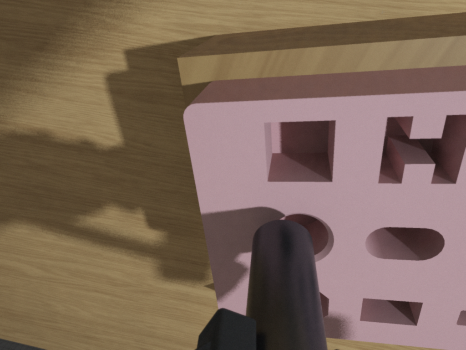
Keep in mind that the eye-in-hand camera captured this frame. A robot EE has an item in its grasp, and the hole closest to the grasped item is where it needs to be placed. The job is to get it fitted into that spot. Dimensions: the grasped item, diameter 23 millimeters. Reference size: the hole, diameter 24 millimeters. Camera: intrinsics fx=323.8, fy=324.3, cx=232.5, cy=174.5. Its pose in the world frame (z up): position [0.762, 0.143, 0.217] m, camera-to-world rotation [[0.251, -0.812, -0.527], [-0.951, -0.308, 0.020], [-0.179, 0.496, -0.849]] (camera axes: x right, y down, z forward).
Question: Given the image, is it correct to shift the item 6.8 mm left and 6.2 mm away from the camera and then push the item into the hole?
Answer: Not yet. That move goes the wrong way. Swing the item's tail end 4 degrees left, pivoting on its tip. Move the item 6.8 mm right and 6.2 mm away from the camera. Then slide it straight in.
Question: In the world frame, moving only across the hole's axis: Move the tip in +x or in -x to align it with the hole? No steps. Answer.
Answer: -x
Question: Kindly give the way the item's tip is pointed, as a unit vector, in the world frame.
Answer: [-0.02, 0.06, -1.00]
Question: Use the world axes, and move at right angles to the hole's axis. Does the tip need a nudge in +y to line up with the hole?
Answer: no
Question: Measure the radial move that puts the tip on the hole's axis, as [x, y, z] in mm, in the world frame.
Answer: [-3.8, -8.3, 0.0]
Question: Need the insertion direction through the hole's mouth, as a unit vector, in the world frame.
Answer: [0.00, 0.00, -1.00]
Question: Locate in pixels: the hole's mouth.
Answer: (299, 239)
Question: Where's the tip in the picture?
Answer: (282, 243)
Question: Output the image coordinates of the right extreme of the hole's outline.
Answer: (328, 242)
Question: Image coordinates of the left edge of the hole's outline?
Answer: (270, 237)
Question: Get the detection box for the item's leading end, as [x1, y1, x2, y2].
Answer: [252, 219, 312, 264]
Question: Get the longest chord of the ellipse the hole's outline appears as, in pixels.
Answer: 58
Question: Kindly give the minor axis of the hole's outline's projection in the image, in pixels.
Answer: 44
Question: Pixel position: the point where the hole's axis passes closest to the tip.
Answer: (299, 256)
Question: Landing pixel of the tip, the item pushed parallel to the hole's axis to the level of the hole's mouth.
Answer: (283, 227)
